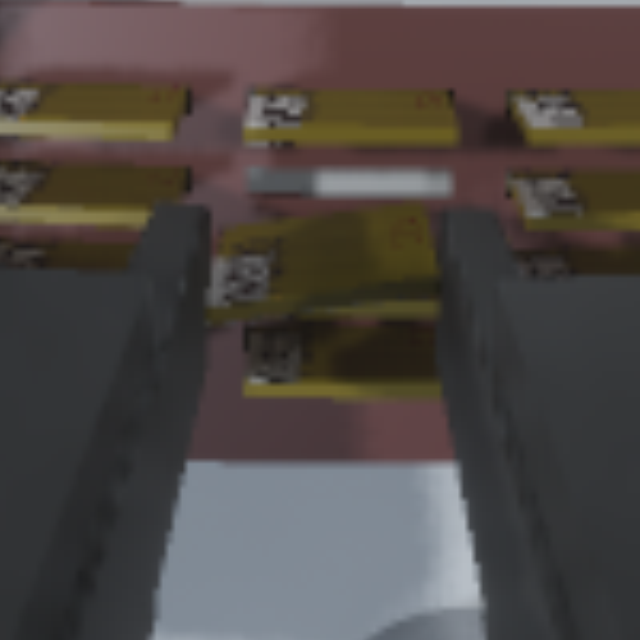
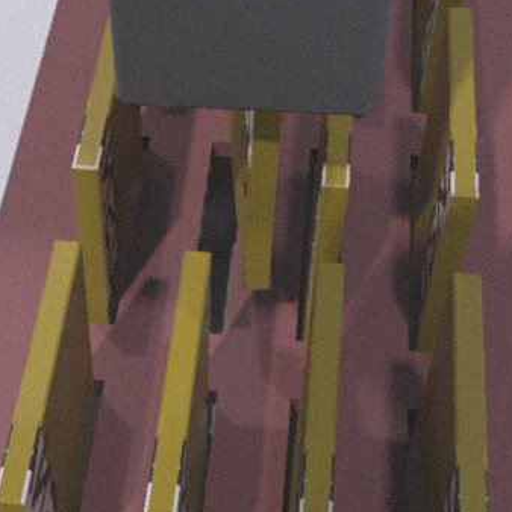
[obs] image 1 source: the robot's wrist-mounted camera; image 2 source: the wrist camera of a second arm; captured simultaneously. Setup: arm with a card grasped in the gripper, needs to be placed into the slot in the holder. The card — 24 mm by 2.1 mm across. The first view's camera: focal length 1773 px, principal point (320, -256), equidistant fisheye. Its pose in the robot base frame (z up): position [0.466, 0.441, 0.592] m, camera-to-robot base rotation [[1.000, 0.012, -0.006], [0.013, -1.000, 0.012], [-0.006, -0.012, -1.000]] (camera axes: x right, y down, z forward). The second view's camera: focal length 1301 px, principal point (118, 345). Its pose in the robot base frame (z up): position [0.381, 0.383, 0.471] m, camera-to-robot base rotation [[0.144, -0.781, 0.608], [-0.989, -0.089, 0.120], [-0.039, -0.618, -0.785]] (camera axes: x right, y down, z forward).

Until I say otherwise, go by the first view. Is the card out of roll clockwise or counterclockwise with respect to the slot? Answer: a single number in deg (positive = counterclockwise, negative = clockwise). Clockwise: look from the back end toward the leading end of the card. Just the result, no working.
9
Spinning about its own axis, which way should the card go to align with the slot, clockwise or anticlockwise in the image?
It should go clockwise.
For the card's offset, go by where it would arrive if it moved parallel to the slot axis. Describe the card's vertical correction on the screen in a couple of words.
Move it up
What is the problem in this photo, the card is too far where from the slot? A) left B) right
A
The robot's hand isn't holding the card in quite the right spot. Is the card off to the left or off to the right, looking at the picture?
It's off to the left.
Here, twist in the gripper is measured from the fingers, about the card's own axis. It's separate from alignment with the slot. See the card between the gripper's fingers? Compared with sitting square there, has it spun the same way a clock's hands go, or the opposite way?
It has spun the opposite way to a clock's hands, by 9°.
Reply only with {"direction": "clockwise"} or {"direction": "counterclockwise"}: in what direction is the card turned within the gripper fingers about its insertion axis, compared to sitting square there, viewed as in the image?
{"direction": "counterclockwise"}
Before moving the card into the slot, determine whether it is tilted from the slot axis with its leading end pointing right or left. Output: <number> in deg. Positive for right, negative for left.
0
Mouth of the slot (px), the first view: (348, 183)
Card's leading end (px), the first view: (324, 222)
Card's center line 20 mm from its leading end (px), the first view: (323, 268)
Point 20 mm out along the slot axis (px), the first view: (350, 224)
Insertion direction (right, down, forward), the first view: [0.01, 0.01, 1.00]
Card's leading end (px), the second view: (245, 190)
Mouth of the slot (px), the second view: (218, 231)
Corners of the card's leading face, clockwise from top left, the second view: (226, 102), (248, 102), (268, 290), (243, 291)
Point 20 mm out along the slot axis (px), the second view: (222, 72)
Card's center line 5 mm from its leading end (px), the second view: (248, 150)
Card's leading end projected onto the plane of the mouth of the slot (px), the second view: (242, 256)
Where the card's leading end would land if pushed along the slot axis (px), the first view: (324, 203)
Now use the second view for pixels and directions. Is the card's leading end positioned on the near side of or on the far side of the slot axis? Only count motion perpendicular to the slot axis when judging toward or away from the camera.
Near side
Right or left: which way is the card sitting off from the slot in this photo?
right
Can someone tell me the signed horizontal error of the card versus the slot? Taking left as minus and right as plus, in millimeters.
+2 mm
